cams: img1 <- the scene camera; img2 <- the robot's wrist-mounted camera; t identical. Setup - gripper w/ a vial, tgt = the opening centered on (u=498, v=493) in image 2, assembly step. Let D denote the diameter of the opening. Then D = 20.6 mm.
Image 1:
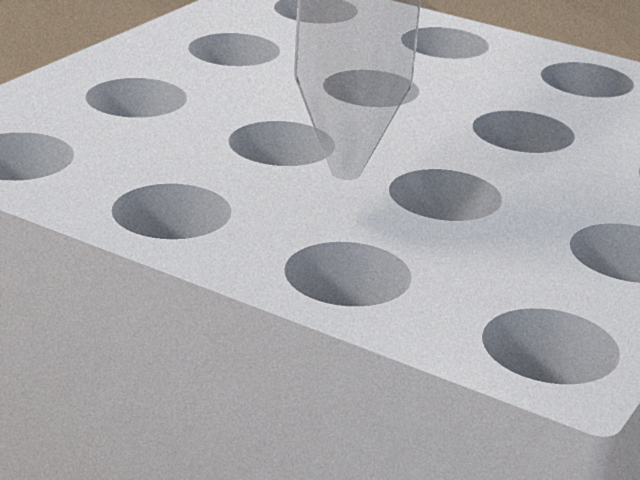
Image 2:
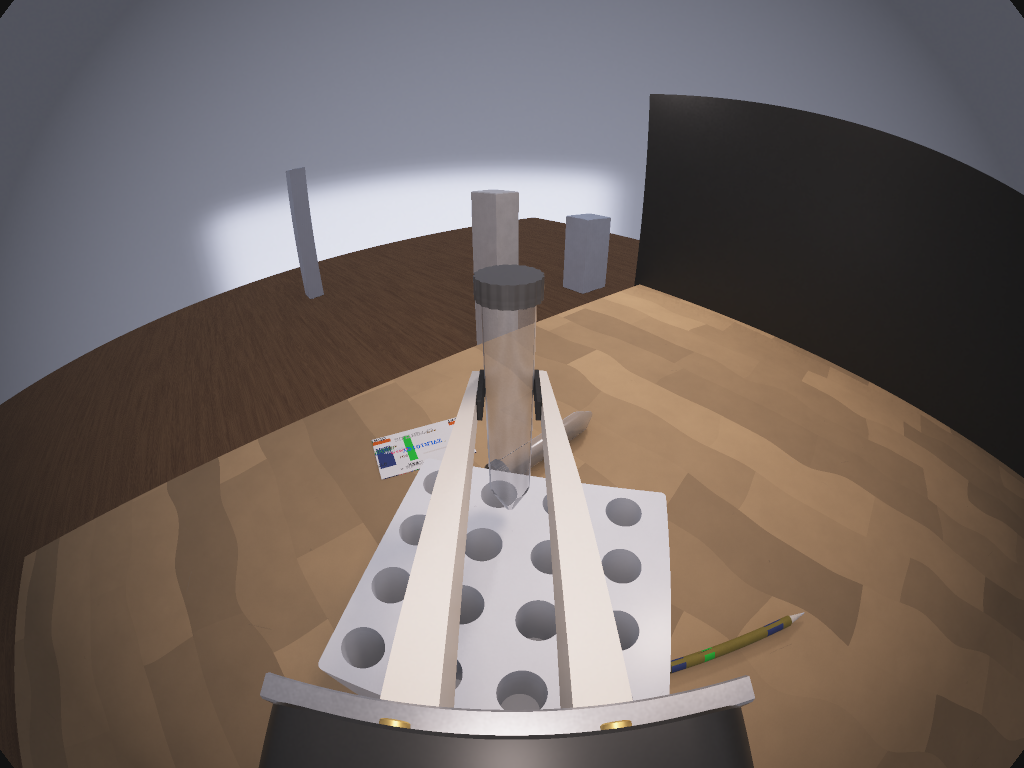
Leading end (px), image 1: (345, 173)
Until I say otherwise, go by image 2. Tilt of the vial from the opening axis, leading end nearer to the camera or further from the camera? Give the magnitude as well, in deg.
0 degrees
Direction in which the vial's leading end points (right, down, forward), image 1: [-0.06, 0.87, 0.48]
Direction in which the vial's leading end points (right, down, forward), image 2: [0.00, 0.83, 0.55]
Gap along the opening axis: 9 mm
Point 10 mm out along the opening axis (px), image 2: (498, 481)
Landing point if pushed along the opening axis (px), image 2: (510, 516)
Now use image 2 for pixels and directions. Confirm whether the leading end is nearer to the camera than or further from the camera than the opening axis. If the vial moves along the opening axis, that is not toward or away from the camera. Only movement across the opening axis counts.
Nearer
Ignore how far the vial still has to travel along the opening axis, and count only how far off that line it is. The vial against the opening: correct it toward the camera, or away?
away
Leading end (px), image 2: (509, 506)
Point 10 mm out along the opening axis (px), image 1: (352, 218)
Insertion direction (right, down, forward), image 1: [-0.06, 0.87, 0.48]
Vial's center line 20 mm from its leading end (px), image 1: (354, 62)
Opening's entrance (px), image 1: (348, 272)
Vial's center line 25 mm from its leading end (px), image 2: (509, 473)
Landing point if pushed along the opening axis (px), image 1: (342, 221)
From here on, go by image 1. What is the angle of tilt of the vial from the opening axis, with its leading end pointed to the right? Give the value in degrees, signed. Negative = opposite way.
0
